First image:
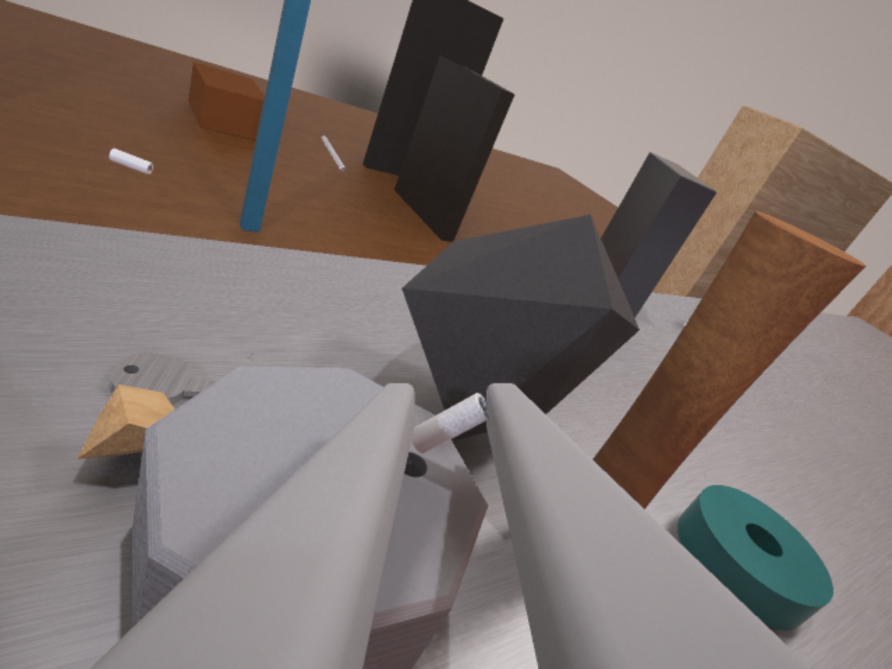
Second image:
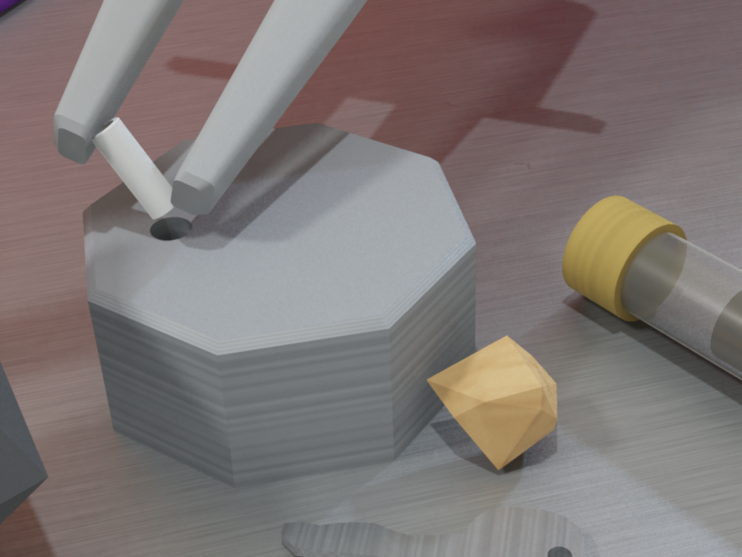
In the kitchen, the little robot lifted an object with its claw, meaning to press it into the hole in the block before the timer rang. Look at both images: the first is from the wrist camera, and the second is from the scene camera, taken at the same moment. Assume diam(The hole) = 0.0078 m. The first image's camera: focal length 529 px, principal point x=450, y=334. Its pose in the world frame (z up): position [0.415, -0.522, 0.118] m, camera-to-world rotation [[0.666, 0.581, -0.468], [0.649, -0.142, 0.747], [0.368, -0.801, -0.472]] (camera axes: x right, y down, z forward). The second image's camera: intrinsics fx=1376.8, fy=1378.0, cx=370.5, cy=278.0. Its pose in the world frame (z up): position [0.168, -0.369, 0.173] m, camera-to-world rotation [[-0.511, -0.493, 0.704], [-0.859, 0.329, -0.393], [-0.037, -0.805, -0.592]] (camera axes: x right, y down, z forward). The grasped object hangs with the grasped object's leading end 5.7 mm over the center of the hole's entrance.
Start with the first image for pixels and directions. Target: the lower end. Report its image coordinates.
x=418, y=440
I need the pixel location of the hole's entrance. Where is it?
x=411, y=464
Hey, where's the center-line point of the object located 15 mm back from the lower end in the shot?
x=471, y=412
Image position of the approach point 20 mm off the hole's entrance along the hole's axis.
x=442, y=400
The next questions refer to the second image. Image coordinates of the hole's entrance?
x=170, y=228
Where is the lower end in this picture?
x=166, y=208
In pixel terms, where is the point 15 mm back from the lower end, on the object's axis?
x=115, y=142
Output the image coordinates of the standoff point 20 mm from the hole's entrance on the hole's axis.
x=156, y=134
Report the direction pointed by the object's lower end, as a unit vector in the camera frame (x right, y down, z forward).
[0.55, 0.76, 0.35]
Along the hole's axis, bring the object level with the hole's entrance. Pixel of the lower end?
x=170, y=234
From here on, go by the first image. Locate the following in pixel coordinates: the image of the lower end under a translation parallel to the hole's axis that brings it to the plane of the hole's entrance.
x=410, y=458
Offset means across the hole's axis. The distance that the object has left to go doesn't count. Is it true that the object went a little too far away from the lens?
Yes
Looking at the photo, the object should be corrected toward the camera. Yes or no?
Yes
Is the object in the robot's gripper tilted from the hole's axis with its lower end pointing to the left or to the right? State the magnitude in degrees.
left, 32°
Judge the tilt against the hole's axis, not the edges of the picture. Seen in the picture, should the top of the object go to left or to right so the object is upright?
left
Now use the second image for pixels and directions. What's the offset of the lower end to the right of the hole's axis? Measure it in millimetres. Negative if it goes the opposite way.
-0.3
